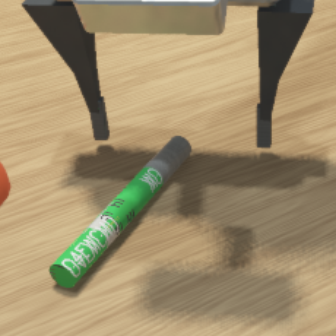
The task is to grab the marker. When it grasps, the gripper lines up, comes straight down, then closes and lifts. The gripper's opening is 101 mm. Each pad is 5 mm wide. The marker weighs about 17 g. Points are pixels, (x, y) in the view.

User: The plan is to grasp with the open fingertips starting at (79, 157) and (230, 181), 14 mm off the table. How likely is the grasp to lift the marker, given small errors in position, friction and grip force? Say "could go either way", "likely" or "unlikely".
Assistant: unlikely
